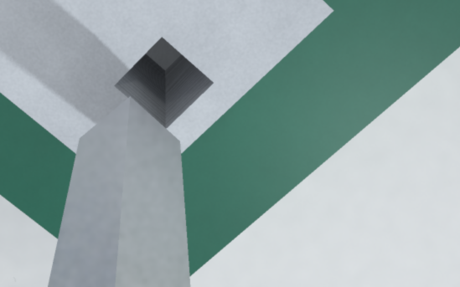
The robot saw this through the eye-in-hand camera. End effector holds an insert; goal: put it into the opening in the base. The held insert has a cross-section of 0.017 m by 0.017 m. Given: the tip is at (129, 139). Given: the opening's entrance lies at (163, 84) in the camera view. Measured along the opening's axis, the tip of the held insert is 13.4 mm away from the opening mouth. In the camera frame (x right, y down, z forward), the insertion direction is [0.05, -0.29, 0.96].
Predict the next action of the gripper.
Tilt the insert's rear end 7° to the near side, pivoting on its tip. Turn it 4° counterclockwise, as seen from its rear end. Shift the insert 7.4 mm right and 9.3 mm to the near side. Then guide it straight in.
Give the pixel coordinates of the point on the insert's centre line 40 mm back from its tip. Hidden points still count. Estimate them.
(119, 277)
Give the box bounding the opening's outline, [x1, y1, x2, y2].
[113, 36, 214, 129]
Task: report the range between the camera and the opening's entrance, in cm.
14.0 cm
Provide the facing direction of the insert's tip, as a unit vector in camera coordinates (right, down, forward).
[0.03, -0.41, 0.91]
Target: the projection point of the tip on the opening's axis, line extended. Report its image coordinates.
(163, 106)
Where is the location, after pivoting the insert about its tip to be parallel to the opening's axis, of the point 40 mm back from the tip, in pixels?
(115, 253)
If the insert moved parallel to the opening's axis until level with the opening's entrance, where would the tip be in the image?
(132, 115)
